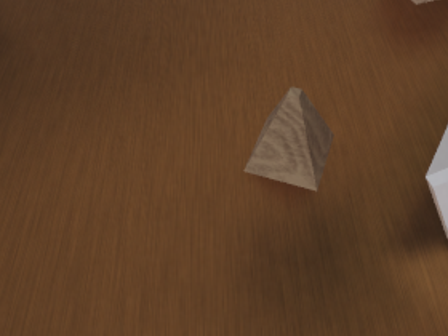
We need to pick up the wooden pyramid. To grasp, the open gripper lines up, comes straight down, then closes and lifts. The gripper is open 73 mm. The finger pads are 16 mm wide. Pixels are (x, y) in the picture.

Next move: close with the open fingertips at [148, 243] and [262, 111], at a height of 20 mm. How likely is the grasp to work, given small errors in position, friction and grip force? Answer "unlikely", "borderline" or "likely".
unlikely
